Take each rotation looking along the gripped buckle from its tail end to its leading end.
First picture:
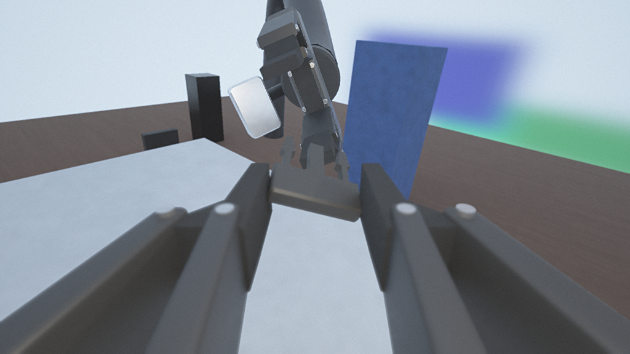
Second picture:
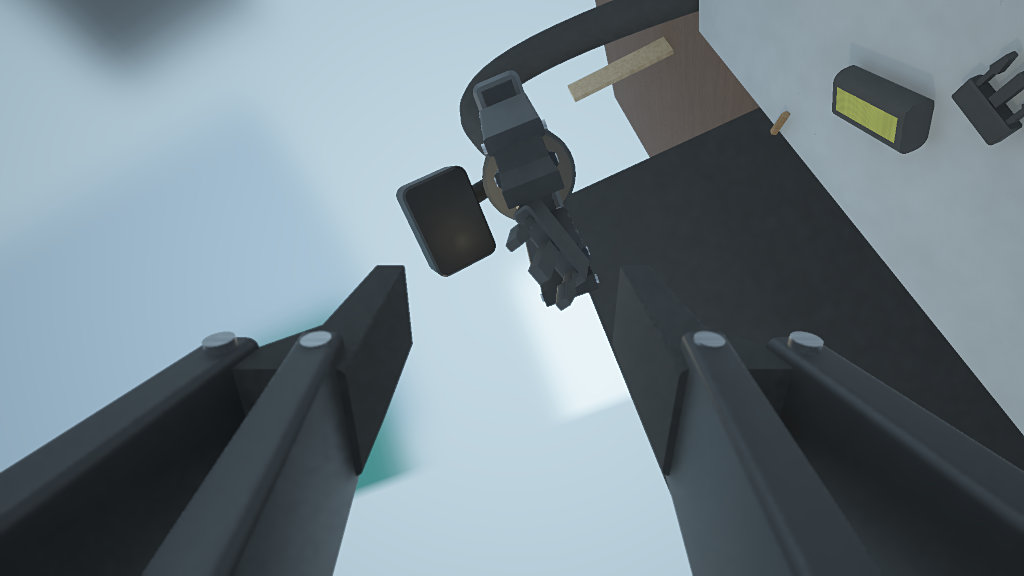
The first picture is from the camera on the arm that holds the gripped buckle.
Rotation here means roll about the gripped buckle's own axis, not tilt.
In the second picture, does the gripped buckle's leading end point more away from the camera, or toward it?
Toward
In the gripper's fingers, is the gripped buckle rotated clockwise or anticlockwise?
Clockwise
